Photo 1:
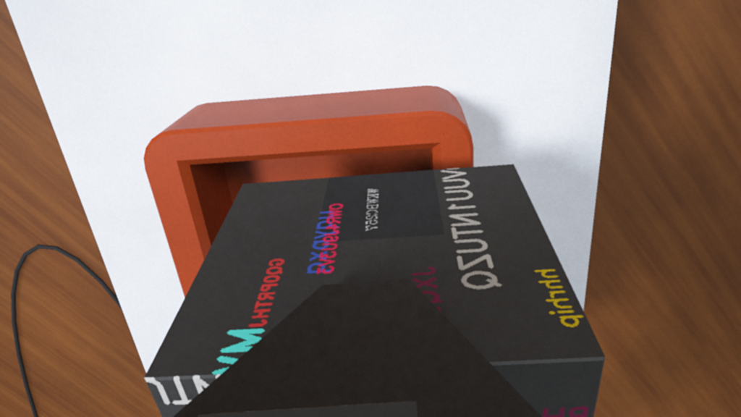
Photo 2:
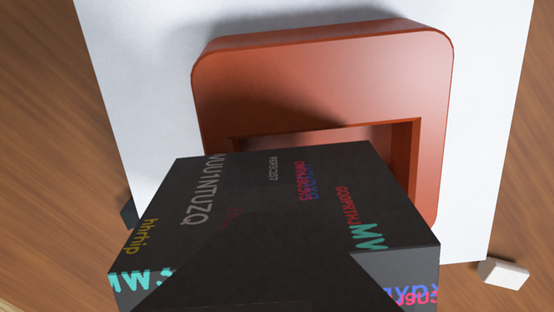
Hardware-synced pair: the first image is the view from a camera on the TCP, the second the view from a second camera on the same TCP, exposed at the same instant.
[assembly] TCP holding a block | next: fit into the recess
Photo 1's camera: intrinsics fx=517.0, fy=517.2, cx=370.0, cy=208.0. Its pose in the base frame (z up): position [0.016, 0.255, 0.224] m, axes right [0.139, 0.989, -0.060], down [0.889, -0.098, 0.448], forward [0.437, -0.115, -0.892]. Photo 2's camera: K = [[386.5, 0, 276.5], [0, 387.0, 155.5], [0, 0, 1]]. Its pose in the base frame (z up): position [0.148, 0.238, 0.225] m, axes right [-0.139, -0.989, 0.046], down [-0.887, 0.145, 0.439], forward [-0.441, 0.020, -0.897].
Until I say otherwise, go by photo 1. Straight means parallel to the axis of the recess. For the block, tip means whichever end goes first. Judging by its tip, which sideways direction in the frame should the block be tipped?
Right
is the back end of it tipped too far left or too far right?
right
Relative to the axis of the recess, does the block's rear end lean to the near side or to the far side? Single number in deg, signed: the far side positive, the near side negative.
3.8
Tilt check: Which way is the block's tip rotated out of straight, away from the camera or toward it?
The tip is rotated 3.8° toward the camera.
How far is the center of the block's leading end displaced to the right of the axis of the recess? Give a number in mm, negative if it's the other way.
16.6
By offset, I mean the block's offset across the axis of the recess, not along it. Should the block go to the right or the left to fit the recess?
It should go to the left.
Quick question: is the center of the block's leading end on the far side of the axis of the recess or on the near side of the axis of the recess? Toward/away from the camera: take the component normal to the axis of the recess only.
Near side
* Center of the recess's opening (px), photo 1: (317, 230)
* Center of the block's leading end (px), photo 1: (383, 245)
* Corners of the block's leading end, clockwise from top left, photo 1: (243, 183), (513, 163), (506, 299), (275, 312)
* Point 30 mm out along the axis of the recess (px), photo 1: (295, 301)
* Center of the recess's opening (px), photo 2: (325, 184)
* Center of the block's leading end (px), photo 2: (277, 203)
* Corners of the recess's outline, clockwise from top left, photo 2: (231, 142), (415, 123), (408, 221), (246, 237)
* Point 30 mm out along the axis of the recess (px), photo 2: (342, 238)
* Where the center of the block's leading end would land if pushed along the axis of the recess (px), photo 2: (276, 189)
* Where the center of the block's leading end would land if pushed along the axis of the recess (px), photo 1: (384, 227)
